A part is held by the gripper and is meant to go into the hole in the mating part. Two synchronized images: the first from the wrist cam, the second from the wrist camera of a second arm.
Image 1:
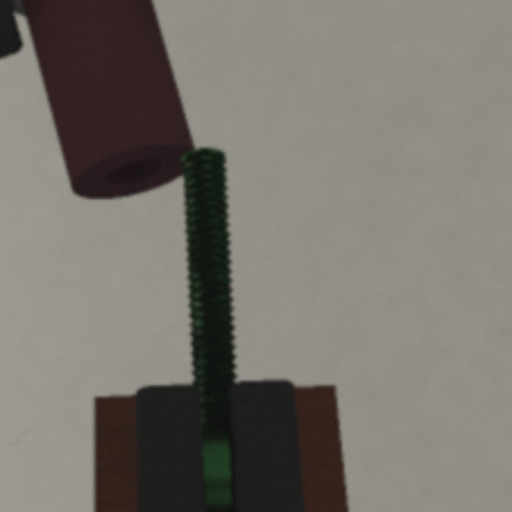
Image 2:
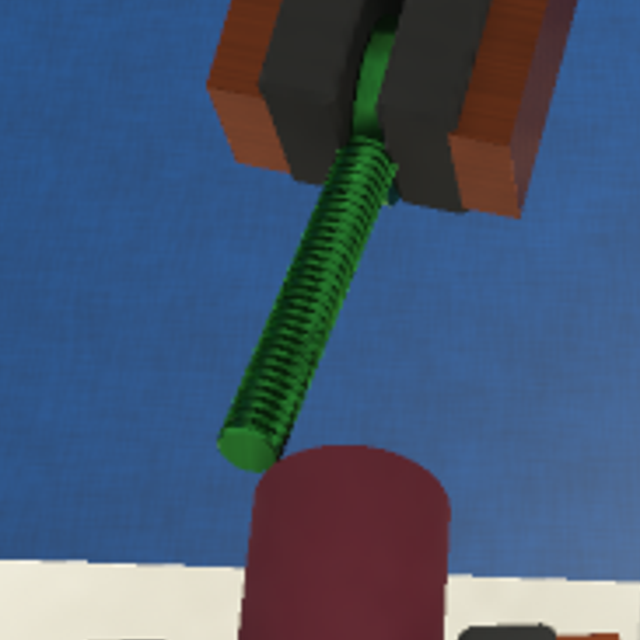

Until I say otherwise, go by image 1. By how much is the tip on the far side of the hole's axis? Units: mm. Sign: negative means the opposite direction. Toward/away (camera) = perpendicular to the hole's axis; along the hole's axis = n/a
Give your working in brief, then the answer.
Image 1: tip at (204, 154), hole at (134, 172)
Image 2: tip at (247, 452), hole at (352, 507)
Let g be the gap along the axis, d the offset away from image 1's camera, and s the offset to the right in image 1
s ≈ 6.3 mm
In image 1 it looks 0.1 mm out along the axis: 0.94 g + 0.34 d - 0.01 s = 0.1
In image 2 it looks 2.7 mm out along the axis: 0.79 g - 0.62 d = 2.7
Solving: g = 1.2 mm, d = -2.8 mm
Answer: -2.8
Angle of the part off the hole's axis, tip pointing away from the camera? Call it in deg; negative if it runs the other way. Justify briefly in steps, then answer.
If it were straight, the part would be seen about 70° from end-on
It's seen about 69° from end-on
Its rear end leans 70 - 69 = 1° closer to the camera, so its tip points farther from the camera
Answer: 1
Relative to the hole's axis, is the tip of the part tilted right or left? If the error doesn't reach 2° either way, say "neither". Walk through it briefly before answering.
Tip at (204, 154)
30 mm back along its center line: (220, 494)
If it were straight, that would be at (298, 482)
The difference has a component of 78.8 px left
At about 12.05 px/mm, that's 78.8 / 12.05 = 6.5 mm
Its rear end leans asin(6.5 / 30) = 13° that way, so its tip points right
Answer: right
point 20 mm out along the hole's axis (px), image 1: (193, 383)
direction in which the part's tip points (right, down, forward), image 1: [-0.05, -0.97, 0.25]
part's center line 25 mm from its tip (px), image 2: (367, 159)
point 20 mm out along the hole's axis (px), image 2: (372, 262)
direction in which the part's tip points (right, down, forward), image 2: [-0.28, 0.78, -0.56]
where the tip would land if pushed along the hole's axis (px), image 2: (245, 468)
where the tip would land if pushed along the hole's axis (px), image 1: (200, 142)
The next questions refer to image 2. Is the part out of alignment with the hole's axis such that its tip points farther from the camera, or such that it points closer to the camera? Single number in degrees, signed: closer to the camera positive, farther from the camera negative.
-2
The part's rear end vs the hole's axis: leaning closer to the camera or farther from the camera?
closer
